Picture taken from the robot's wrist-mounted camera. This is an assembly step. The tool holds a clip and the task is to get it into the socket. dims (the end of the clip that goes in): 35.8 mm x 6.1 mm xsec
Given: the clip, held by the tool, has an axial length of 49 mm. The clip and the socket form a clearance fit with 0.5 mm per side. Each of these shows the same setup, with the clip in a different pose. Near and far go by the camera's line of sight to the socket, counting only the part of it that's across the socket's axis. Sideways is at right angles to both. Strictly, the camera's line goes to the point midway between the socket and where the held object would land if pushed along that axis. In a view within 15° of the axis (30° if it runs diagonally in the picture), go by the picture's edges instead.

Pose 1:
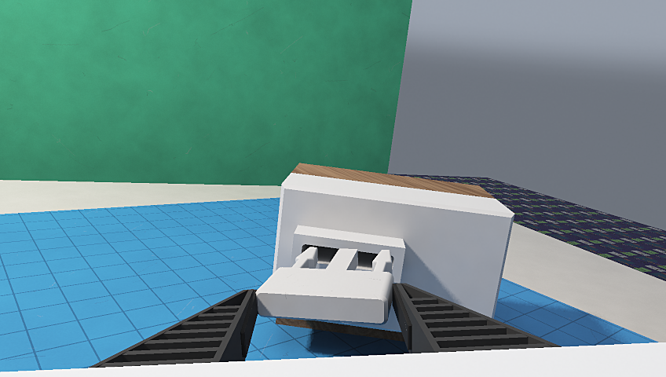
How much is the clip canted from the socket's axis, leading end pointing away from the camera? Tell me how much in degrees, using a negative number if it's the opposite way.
+1
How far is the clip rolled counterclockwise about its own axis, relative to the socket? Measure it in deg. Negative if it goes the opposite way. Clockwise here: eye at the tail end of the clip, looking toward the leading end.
+9
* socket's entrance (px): (347, 258)

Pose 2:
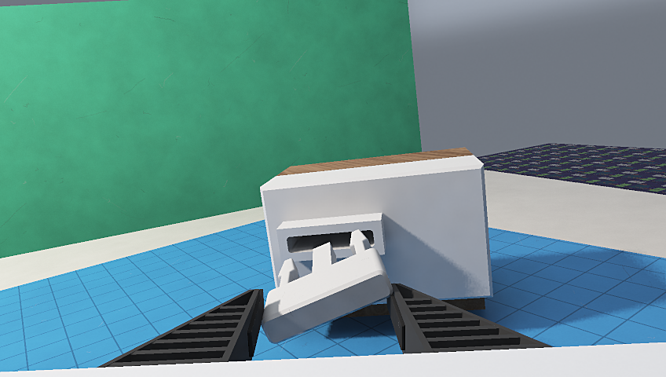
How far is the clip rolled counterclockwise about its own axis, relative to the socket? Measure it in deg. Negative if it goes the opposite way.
+16
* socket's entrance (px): (330, 241)

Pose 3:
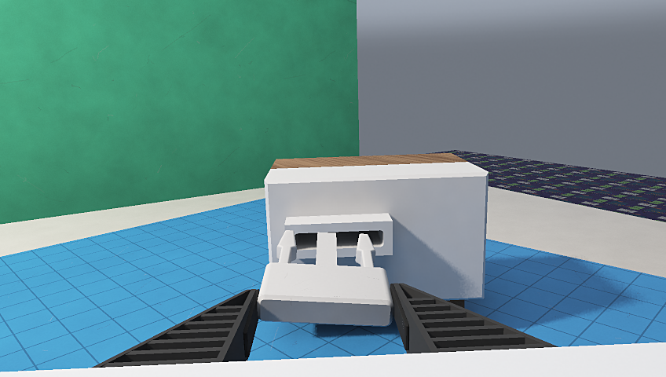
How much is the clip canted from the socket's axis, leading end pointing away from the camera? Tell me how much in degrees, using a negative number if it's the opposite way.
-7
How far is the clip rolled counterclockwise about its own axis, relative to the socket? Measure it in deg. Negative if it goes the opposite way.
-5
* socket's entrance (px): (339, 240)

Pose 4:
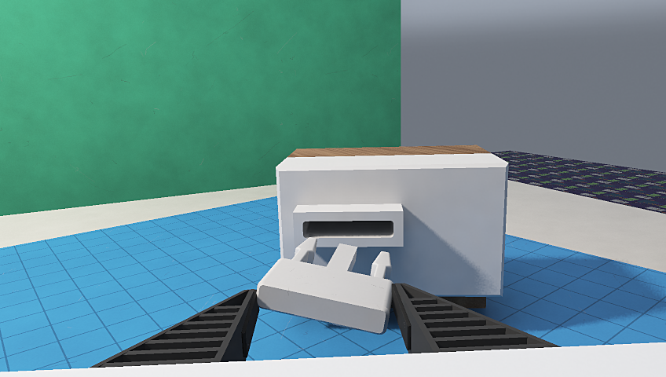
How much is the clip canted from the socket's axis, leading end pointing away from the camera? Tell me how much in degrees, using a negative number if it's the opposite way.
-1
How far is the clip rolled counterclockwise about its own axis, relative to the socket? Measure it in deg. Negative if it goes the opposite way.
-10
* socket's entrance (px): (347, 229)

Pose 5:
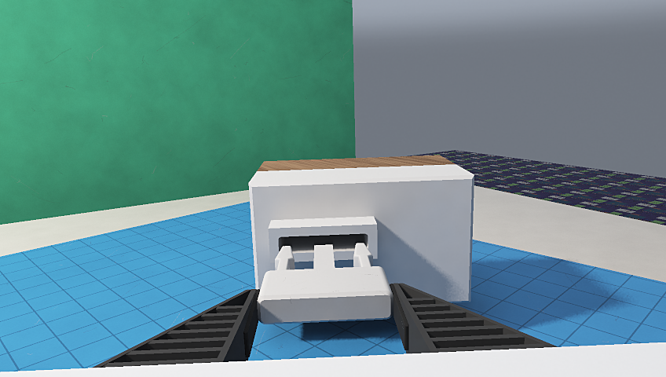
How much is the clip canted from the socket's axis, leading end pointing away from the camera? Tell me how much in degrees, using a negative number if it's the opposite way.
0
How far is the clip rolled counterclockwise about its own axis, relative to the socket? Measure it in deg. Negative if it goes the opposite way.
0
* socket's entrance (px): (323, 243)

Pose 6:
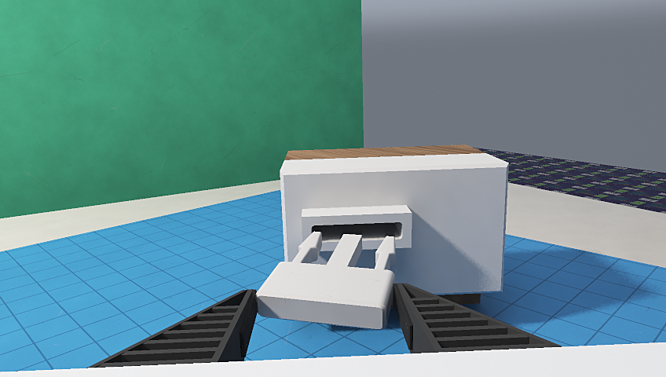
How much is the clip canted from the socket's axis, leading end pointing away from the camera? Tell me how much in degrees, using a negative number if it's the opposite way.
-3
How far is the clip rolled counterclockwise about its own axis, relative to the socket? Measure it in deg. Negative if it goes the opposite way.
0
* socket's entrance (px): (357, 232)

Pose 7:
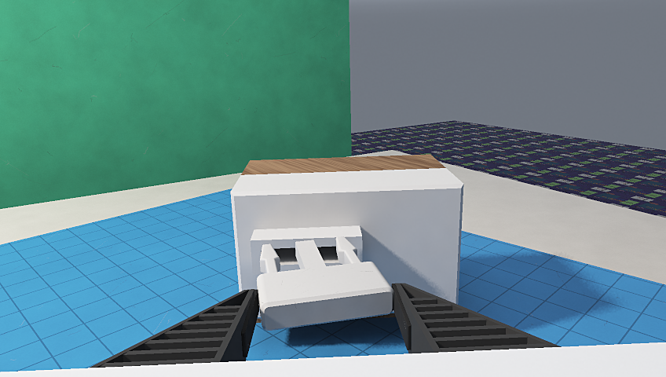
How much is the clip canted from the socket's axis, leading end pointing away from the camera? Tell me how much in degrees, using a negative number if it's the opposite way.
+1
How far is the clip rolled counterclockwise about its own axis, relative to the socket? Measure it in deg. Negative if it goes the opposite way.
0
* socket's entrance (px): (307, 255)

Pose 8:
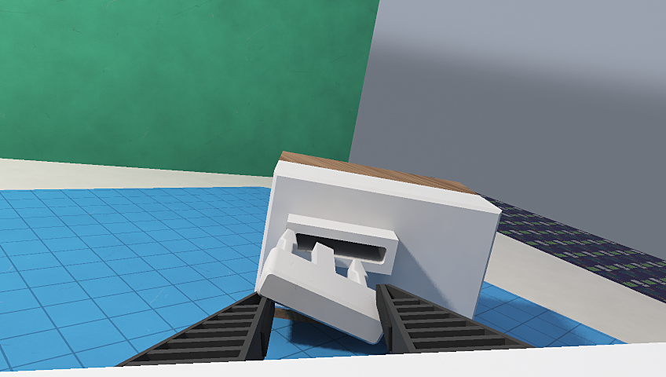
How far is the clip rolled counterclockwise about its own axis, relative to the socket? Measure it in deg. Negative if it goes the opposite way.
-15
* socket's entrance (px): (339, 248)
